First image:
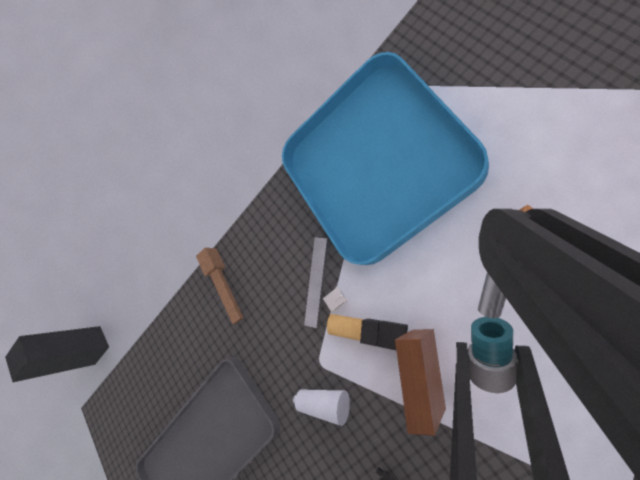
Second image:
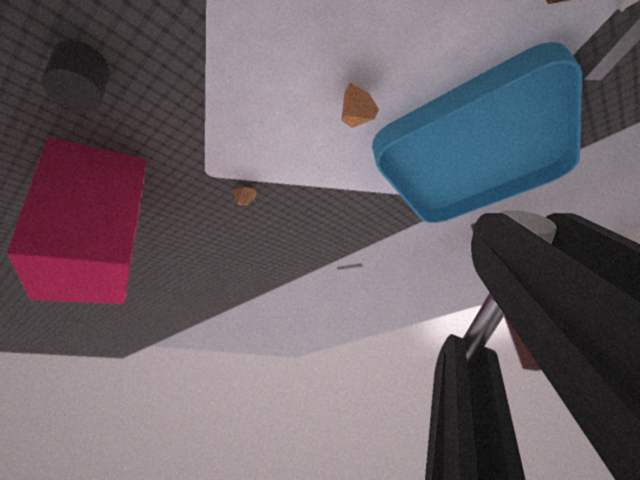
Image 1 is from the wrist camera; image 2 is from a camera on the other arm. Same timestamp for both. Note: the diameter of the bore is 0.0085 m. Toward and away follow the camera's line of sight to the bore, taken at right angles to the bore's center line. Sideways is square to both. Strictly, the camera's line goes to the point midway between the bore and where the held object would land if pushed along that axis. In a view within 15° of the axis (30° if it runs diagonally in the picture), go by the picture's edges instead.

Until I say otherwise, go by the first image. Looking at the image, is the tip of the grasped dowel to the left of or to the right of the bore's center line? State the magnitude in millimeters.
0.8 mm left

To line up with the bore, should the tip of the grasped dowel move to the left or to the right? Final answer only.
Right

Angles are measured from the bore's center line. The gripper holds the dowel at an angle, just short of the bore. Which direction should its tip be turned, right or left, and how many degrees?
Right, 12 degrees

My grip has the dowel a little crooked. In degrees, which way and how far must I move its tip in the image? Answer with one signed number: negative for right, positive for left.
-12°

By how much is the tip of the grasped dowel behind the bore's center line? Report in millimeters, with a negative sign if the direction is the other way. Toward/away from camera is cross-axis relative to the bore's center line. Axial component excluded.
1.5
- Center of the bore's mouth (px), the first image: (491, 329)
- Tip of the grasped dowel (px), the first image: (489, 311)
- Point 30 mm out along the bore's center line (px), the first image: (491, 258)
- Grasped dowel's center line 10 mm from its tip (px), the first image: (495, 288)
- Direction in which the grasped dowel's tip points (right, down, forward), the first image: [0.00, 0.89, 0.45]
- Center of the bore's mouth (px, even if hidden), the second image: (505, 284)
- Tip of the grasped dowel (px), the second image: (500, 298)
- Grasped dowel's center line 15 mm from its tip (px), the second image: (481, 328)
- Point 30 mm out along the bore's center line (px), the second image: (485, 349)
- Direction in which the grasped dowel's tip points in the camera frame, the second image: [0.21, -0.84, -0.50]
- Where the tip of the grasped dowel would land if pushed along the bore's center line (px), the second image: (505, 282)
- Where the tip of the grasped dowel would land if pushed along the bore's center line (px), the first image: (489, 326)

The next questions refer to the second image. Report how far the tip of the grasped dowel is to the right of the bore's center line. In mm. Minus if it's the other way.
-0.3
